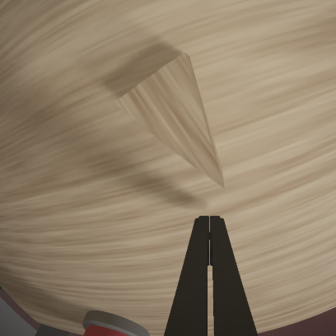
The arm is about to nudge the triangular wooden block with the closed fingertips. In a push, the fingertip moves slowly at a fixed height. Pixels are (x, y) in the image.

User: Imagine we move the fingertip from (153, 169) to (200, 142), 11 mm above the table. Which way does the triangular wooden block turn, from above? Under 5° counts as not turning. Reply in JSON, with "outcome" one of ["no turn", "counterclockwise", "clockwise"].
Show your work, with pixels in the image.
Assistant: In the image, it goes mostly right.
The center of mass is at (177, 112).
The push's line passes below the center of mass.
Pushing right, below the center of mass, turns it counterclockwise.
Answer: {"outcome": "counterclockwise"}
